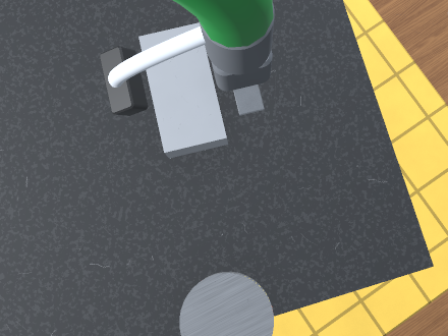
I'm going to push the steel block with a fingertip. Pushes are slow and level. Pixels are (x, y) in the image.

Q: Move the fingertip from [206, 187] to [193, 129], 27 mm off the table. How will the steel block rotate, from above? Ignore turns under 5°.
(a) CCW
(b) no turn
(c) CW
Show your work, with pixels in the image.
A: In the image, it goes mostly up.
The center of mass is at [184, 91].
The push's line passes through the center of mass.
Pushing up, through the center of mass, slides it with almost no turn.
Answer: b
